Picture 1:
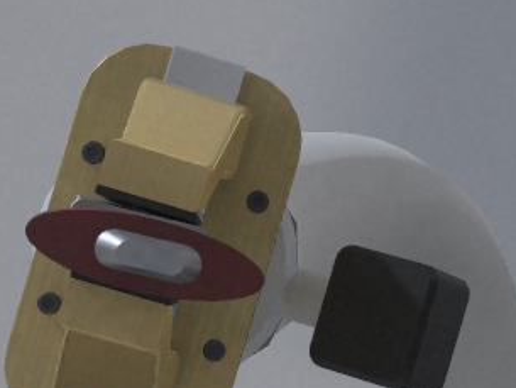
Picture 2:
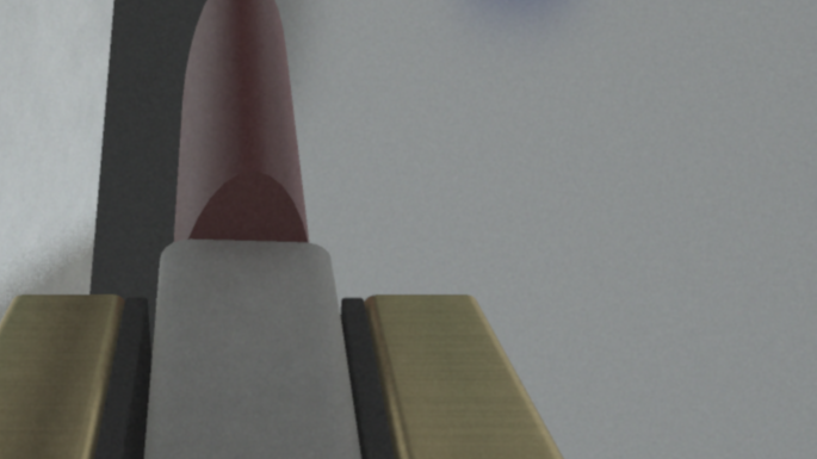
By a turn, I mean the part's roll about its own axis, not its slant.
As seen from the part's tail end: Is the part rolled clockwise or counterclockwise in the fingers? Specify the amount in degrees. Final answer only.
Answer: clockwise, 3.3°
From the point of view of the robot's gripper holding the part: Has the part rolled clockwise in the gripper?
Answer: yes
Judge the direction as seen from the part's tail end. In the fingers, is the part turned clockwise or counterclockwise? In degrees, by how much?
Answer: clockwise, 3.3°
